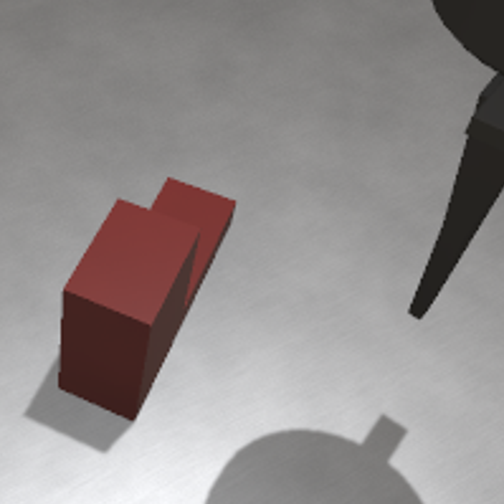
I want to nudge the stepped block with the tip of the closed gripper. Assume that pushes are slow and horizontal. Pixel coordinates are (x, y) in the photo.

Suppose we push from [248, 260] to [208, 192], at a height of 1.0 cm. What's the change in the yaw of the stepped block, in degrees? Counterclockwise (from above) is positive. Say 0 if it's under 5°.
11
